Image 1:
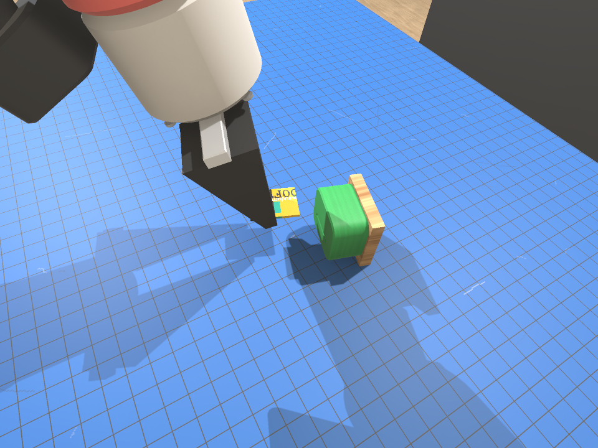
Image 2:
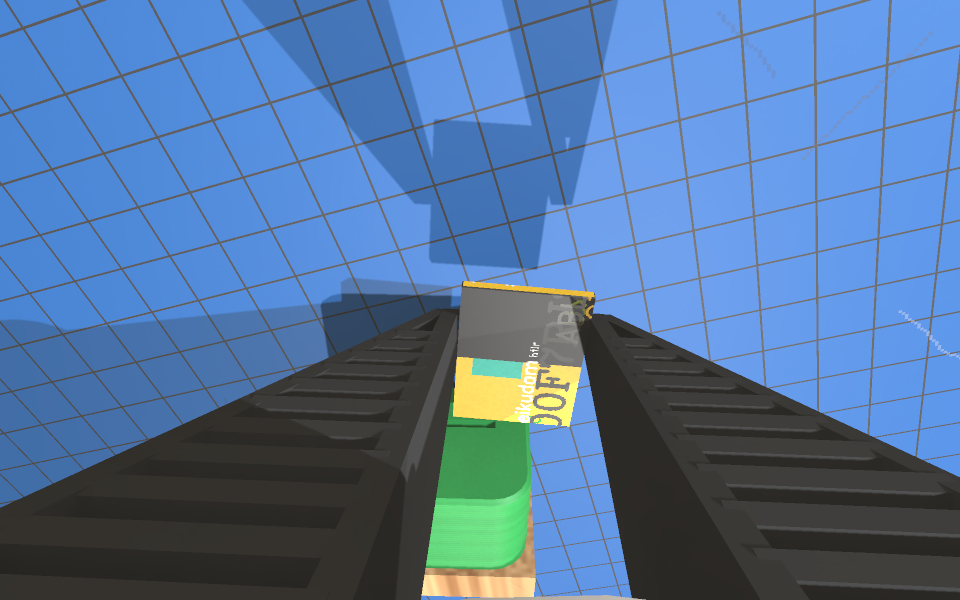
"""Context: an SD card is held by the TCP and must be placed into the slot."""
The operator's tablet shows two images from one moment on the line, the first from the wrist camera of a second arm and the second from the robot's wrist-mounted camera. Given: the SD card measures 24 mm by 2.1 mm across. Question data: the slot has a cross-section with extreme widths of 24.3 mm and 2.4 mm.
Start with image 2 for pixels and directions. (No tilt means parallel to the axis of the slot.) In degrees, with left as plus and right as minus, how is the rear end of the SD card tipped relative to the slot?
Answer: -3.5°

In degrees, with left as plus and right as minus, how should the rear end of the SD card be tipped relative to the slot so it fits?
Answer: +3.5°

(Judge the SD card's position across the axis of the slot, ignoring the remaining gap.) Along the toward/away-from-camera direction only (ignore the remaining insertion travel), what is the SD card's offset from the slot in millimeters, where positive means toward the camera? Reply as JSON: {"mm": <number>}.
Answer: {"mm": 12.5}

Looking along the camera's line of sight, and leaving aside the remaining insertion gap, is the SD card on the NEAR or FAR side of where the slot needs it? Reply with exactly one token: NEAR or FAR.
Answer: NEAR

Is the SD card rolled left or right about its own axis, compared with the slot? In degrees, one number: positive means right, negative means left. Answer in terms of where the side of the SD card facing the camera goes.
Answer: -1.3

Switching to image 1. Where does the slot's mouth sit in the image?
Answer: (321,227)

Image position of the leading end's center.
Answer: (297,201)

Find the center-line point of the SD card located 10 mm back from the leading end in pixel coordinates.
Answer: (282,202)

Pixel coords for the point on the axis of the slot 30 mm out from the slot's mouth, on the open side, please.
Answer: (277,233)

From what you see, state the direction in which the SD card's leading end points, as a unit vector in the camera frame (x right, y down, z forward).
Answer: [0.99, -0.10, 0.13]

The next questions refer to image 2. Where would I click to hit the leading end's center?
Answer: (510,418)

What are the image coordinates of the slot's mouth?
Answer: (443,422)

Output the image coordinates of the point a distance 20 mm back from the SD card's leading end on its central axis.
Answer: (521,341)

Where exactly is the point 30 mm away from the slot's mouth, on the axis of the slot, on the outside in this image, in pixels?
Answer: (441,319)

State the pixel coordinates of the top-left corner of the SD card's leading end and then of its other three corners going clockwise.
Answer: (453,409), (568,419), (569,427), (452,417)

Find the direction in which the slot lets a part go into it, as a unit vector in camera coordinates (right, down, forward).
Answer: [-0.01, 0.83, 0.56]

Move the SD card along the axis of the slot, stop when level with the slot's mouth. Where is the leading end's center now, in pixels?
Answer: (508,464)

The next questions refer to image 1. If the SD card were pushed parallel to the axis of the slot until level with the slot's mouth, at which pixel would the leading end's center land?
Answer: (317,198)
